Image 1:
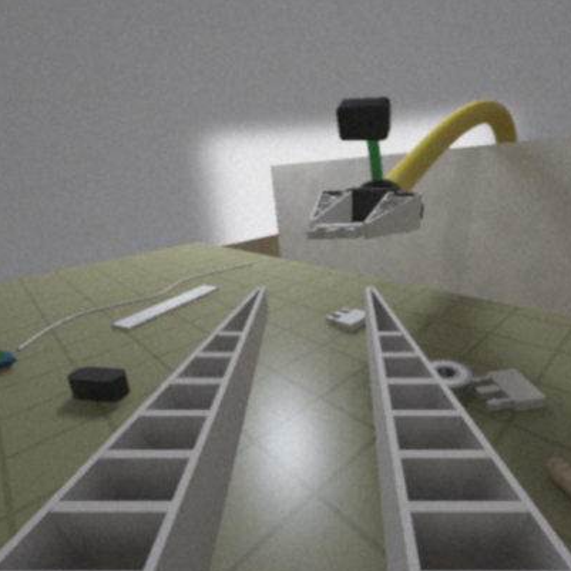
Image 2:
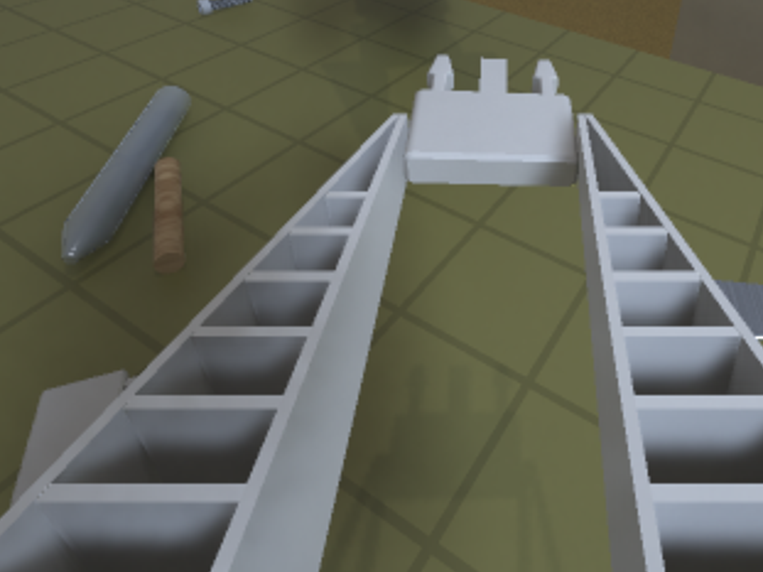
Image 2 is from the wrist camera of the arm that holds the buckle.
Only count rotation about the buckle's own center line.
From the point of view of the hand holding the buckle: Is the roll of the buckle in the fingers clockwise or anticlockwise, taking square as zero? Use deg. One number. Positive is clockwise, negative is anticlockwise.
+4
